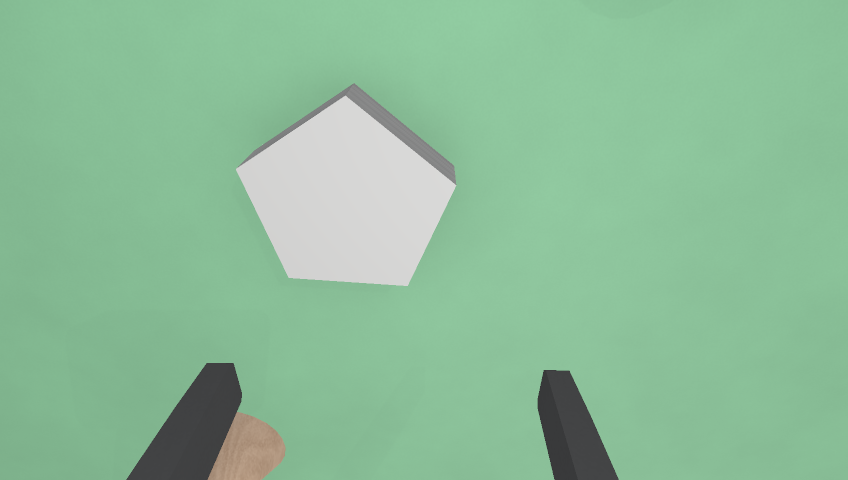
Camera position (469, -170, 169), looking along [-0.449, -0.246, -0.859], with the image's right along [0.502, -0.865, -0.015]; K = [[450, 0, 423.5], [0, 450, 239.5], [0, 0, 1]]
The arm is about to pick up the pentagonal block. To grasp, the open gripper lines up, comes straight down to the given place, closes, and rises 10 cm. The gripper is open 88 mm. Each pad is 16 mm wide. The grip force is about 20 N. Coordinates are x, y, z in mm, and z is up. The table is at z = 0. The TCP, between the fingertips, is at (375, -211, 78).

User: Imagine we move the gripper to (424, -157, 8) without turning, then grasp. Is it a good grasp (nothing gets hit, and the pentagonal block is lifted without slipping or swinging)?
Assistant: No

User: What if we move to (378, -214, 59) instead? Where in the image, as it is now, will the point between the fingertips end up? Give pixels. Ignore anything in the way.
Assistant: (406, 333)

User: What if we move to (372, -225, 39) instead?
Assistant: (427, 317)

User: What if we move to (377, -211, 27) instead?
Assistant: (402, 275)

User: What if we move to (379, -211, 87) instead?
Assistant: (393, 398)
